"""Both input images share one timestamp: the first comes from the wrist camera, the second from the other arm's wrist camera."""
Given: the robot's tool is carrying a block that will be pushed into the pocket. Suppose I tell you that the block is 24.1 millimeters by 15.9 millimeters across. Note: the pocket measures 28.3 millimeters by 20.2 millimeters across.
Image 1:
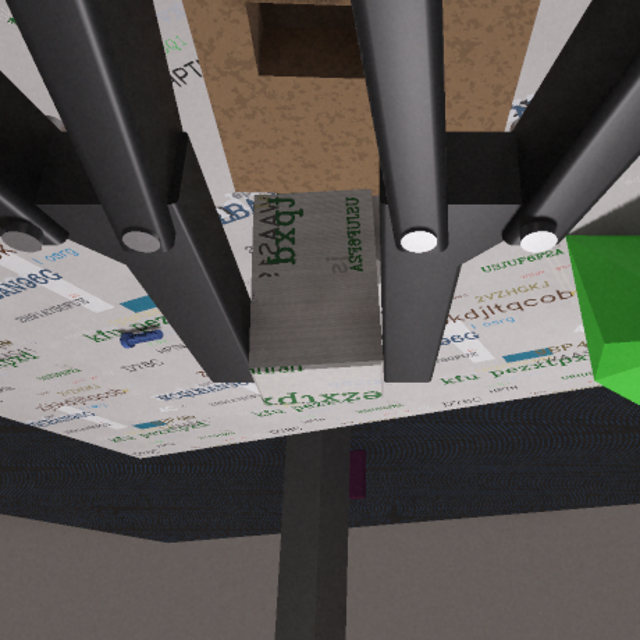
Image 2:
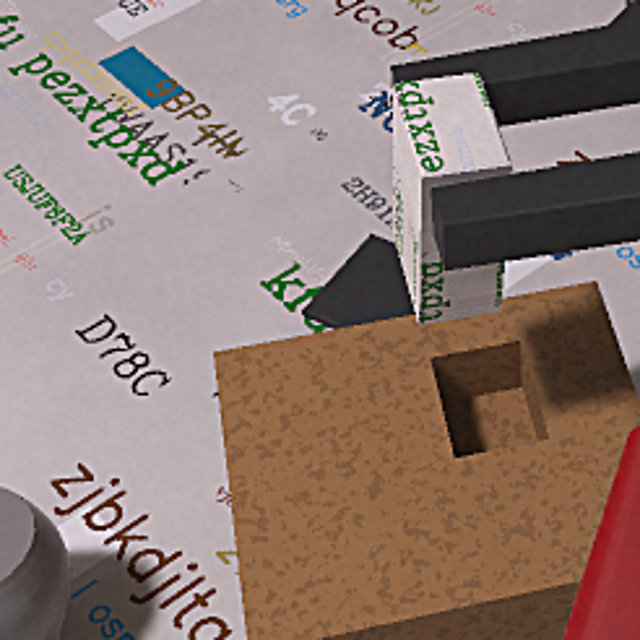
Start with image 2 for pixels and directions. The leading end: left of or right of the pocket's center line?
Left
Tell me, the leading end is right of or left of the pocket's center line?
Left
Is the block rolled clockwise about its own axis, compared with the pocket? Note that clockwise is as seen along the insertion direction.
No
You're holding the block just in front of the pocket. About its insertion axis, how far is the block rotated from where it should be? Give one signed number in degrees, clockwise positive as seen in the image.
-2°
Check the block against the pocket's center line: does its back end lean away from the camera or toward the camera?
Toward
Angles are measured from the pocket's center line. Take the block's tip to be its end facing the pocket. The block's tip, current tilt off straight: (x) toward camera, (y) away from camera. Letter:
y
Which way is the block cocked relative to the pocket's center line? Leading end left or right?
Left
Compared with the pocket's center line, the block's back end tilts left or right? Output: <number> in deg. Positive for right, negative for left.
5
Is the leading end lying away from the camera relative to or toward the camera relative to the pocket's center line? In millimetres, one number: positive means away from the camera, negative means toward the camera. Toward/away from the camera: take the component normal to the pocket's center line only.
-3
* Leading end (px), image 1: (316, 215)
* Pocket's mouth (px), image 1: (314, 43)
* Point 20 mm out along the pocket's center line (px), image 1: (310, 111)
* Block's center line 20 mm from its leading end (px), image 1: (318, 293)
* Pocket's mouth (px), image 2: (488, 397)
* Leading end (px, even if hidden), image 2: (446, 273)
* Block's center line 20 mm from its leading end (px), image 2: (448, 202)
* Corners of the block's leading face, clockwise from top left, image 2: (396, 236), (469, 225), (497, 311), (421, 324)
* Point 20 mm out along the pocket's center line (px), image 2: (484, 335)
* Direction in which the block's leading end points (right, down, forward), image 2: [-0.10, 0.68, 0.73]
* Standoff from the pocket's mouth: 42 mm
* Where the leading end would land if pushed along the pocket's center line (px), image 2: (458, 410)
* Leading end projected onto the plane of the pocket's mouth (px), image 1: (323, 67)
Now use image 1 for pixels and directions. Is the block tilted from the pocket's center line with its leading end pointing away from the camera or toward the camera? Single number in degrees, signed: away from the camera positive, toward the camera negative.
5
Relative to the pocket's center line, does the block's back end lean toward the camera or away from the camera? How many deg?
5° toward
